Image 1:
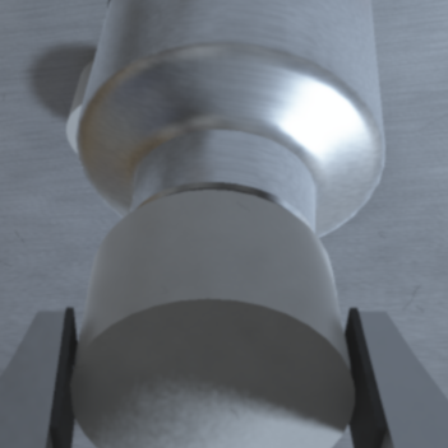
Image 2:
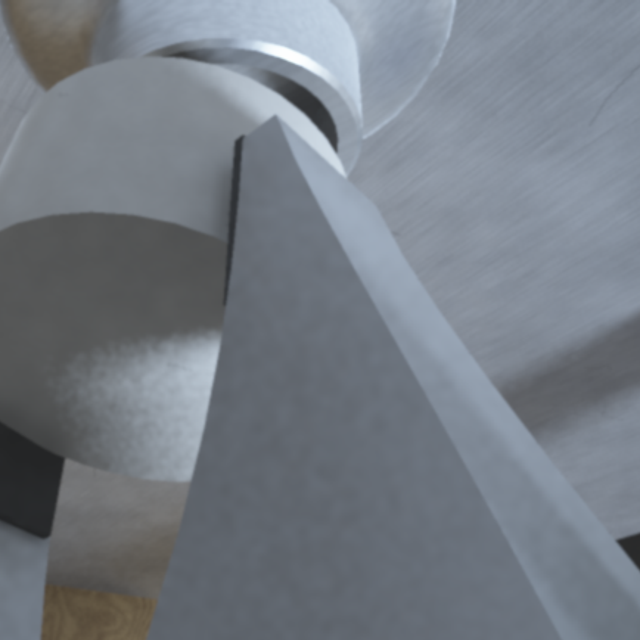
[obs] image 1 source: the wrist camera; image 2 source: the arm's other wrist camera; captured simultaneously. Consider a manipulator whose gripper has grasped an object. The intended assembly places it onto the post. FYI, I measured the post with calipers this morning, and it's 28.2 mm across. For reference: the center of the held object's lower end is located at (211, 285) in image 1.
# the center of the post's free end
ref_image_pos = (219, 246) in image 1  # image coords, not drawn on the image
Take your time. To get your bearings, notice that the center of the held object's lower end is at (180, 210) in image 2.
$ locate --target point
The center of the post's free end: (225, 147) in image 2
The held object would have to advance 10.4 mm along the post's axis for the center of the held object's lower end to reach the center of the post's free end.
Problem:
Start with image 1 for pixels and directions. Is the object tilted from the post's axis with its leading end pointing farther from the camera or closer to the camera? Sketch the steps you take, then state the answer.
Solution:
Leading end at (211, 285)
10 mm back along its center line: (211, 340)
If it were straight, that would be at (205, 351)
The difference has a component of 9.8 px closer to the camera
At about 3.96 px/mm, that's 9.8 / 3.96 = 2.5 mm
Its rear end leans asin(2.5 / 10) = 14° that way, so its leading end points farther from the camera
So: Farther
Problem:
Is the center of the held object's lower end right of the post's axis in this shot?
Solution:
No
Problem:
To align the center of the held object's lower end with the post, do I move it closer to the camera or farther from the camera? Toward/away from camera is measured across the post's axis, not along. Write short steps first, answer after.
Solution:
Image 1: leading end at (211, 285), post at (219, 246)
Image 2: leading end at (180, 210), post at (225, 147)
Let g be the gap along the axis, d the offset away from image 1's camera, and s the offset to the right in image 1
s ≈ -0.7 mm
In image 1 it looks 5.4 mm out along the axis: 0.81 g + 0.59 d = 5.4
In image 2 it looks -4.2 mm across the axis (right is positive): 0.7 d + 0.71 s = -4.2
Solving: g = 10.5 mm, d = -5.3 mm
So: Farther
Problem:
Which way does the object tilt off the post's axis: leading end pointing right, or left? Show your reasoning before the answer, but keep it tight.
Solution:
Leading end at (211, 285)
10 mm back along its center line: (211, 340)
If it were straight, that would be at (205, 351)
The difference has a component of 5.0 px right
At about 7.96 px/mm, that's 5.0 / 7.96 = 0.6 mm
Its rear end leans asin(0.6 / 10) = 3° that way, so its leading end points left
So: Left
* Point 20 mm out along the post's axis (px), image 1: (209, 368)
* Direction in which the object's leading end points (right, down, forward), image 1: [0.04, -0.54, 0.84]
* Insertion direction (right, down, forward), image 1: [0.11, -0.73, 0.67]
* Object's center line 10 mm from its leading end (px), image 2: (161, 284)
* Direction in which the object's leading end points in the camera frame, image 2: [0.11, -0.75, 0.65]
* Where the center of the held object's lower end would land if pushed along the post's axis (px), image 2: (184, 125)
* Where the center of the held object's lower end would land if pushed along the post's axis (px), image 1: (216, 224)
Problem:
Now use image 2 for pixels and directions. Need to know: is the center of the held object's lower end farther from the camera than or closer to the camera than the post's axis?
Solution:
Closer
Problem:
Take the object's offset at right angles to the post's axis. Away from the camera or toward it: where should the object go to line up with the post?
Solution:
Away from it
